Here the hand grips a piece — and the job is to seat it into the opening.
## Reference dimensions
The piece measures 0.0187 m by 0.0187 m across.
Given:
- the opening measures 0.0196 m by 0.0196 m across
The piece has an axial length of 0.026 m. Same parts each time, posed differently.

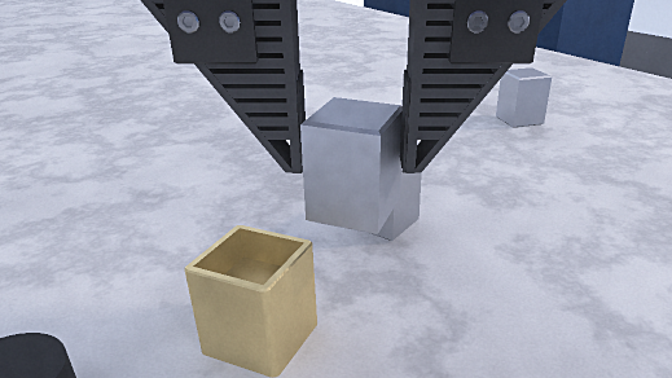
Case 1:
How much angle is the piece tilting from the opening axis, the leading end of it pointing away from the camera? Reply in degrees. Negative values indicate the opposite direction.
+2.0

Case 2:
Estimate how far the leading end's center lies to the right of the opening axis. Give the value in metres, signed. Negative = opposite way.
+0.0267

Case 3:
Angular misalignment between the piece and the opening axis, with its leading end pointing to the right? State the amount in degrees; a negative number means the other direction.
-0.6

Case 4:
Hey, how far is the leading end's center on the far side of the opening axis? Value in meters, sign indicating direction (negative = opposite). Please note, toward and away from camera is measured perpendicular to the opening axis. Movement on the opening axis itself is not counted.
+0.0070
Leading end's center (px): [354, 211]

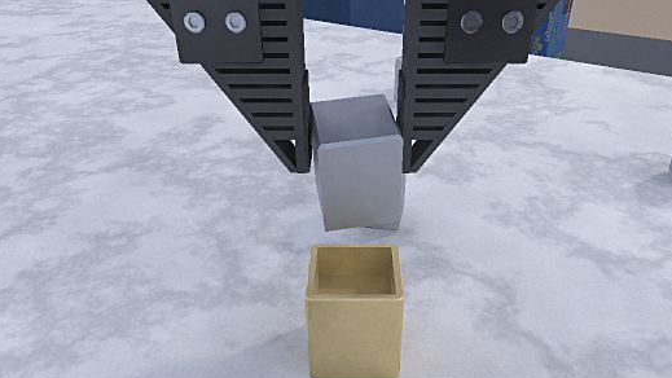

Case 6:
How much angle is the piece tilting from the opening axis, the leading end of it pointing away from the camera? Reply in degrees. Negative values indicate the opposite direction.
+12.6

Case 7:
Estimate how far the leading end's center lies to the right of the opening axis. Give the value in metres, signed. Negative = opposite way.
+0.0004

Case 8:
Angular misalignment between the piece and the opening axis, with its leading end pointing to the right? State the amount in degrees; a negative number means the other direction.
+1.7

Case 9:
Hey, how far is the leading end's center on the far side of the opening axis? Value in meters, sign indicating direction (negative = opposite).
+0.0133
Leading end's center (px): [356, 203]

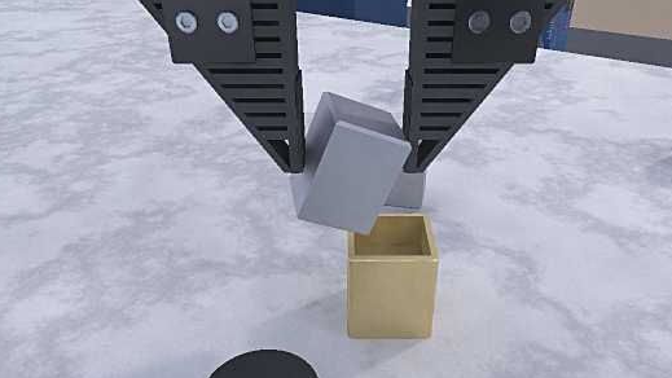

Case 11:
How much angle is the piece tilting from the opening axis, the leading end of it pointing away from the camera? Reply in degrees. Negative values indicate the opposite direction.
-1.9

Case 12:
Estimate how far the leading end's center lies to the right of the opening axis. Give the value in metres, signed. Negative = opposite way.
-0.0168

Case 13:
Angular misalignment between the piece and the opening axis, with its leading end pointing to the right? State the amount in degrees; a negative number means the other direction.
-22.5

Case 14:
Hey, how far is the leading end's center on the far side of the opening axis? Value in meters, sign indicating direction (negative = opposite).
-0.0032
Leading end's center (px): [326, 208]

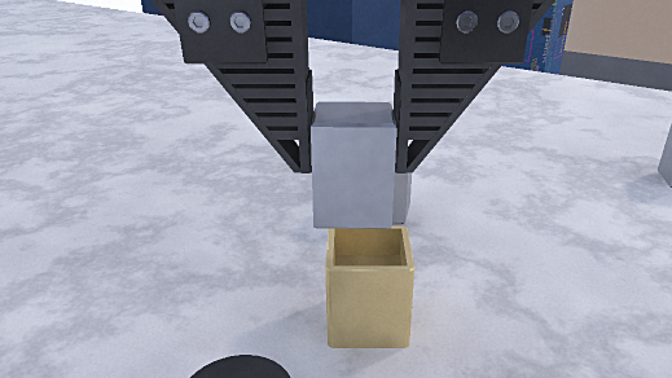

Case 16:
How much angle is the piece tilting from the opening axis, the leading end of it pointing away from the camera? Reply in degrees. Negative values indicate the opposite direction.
-1.6

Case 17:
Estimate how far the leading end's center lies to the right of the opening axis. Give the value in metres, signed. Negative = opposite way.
-0.0044

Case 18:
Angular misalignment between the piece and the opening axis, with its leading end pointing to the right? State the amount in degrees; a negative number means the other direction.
-0.6

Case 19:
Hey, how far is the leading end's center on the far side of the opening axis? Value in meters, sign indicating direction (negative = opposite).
-0.0064
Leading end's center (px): [352, 212]
